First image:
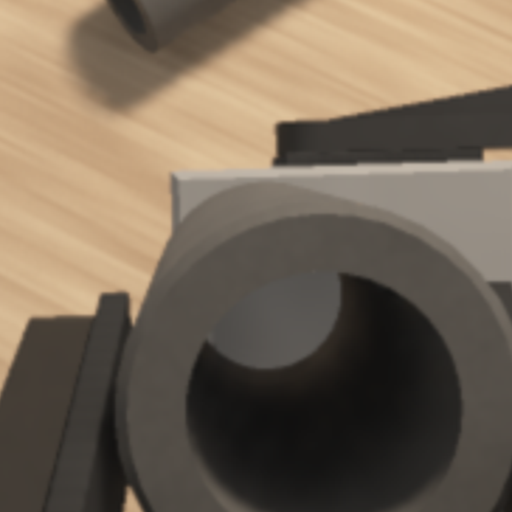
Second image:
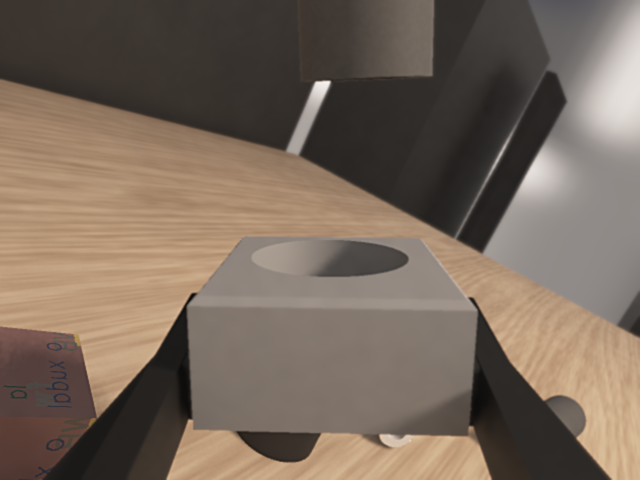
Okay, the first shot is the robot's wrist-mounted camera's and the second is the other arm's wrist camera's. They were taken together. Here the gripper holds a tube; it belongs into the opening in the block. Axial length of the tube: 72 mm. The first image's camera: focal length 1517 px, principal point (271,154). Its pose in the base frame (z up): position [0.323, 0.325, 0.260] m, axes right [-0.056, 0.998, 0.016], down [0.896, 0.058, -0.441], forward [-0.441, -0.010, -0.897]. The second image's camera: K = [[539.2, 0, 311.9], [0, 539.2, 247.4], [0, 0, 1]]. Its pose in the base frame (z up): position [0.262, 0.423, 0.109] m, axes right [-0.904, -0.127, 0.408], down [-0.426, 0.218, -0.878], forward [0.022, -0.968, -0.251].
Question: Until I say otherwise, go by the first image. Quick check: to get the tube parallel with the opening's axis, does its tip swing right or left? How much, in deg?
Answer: 3° right
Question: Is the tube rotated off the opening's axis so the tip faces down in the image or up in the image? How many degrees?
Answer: 2° up
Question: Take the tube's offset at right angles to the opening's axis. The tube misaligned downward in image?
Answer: No
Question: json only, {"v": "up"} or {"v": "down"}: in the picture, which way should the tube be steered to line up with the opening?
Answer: {"v": "down"}
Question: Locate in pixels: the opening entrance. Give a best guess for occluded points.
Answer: (318,327)
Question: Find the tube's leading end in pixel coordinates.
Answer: (266,293)
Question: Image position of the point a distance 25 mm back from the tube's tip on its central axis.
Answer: (279,319)
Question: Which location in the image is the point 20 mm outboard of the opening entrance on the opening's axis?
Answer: (323,341)
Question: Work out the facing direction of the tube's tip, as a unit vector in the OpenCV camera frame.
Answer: [-0.05, 0.00, 1.00]
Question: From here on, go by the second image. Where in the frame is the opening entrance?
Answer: (329,255)
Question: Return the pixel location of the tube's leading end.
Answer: (365,78)
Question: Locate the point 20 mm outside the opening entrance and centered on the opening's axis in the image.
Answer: (331,141)
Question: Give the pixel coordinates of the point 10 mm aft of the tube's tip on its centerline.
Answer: (365,17)
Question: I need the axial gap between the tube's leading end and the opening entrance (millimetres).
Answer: 30.7
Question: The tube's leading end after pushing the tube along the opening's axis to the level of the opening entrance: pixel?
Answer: (361,248)
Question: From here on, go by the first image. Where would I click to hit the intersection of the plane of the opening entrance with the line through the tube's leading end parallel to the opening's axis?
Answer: (269,280)
